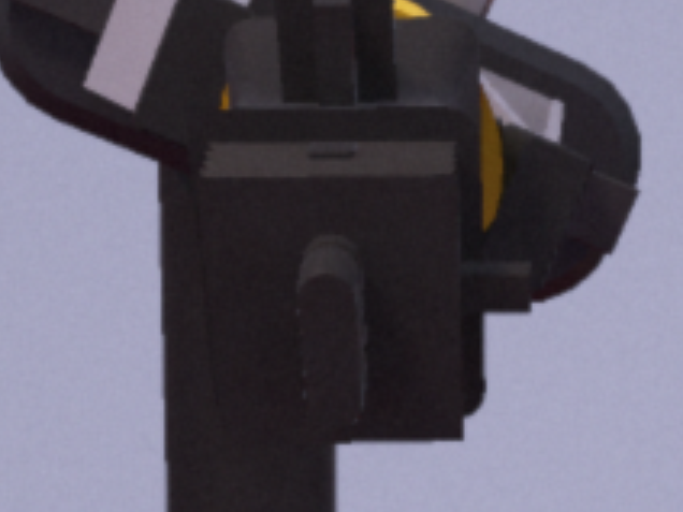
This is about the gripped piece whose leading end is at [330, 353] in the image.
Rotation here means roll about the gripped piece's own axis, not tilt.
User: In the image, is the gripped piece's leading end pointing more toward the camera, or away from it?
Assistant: toward

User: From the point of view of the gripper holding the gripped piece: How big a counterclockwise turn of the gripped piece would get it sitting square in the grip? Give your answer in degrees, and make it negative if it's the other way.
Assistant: +25
